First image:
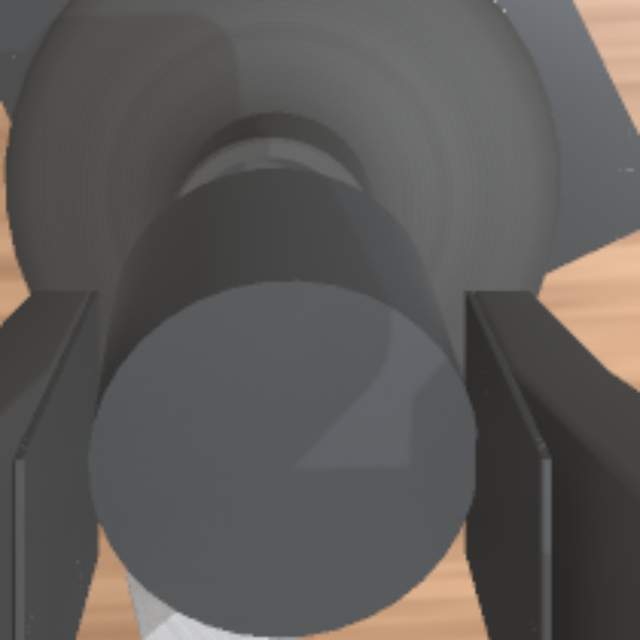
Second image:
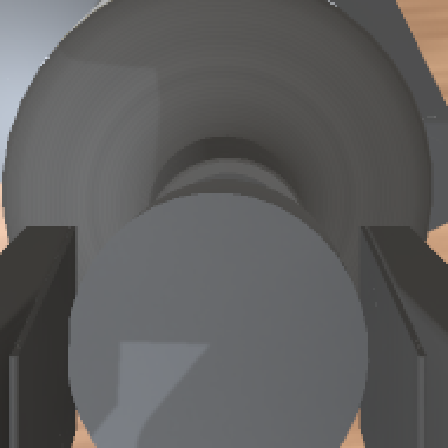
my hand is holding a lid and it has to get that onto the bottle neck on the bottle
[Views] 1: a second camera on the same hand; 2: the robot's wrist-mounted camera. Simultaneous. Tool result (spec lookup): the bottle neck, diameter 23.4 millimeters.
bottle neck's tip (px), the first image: x=270, y=245
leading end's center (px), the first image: x=273, y=320
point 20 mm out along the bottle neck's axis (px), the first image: x=260, y=303
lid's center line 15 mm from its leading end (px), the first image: x=280, y=413
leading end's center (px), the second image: x=225, y=307
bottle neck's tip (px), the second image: x=228, y=241
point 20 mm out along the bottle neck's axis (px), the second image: x=235, y=290
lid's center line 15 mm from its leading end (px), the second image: x=219, y=334
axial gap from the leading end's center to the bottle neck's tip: 25.5 mm
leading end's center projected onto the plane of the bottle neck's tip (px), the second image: x=217, y=243
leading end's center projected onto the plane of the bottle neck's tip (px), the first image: x=284, y=244
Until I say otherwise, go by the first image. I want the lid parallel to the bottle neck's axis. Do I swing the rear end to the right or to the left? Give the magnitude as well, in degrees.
6 degrees left
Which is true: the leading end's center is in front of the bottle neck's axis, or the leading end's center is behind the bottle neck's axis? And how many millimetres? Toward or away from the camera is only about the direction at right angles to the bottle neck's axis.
0.4 mm in front
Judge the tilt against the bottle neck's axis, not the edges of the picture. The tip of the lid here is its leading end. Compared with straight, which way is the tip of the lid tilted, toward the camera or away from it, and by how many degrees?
Toward the camera, 9°
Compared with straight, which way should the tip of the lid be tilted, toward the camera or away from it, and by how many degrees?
Away from the camera, 9°
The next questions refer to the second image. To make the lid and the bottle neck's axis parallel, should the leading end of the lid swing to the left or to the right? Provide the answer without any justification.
left
